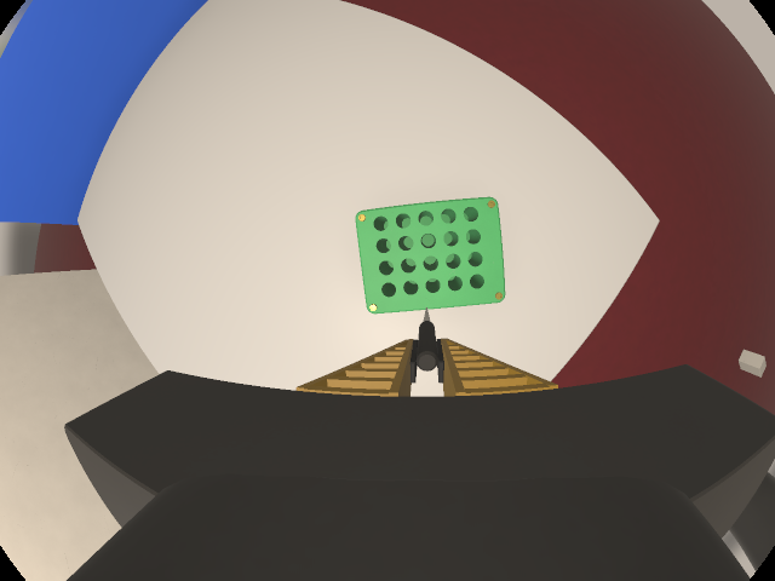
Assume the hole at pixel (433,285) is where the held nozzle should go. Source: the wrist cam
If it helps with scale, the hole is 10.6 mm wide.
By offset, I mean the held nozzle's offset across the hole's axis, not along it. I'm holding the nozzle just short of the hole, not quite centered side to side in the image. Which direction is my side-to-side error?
Leftward.
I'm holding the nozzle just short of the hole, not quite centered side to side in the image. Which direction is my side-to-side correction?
Rightward.
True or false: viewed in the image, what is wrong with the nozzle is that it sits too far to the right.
False
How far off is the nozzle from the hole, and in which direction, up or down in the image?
14.0 mm down
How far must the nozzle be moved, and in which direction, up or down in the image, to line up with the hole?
14.0 mm up
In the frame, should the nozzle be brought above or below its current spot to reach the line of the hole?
Above
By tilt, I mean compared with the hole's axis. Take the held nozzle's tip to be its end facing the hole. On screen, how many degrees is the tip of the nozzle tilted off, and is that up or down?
2°, down
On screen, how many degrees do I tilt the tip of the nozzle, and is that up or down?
2°, up
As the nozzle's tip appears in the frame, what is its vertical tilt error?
Tip tilted down
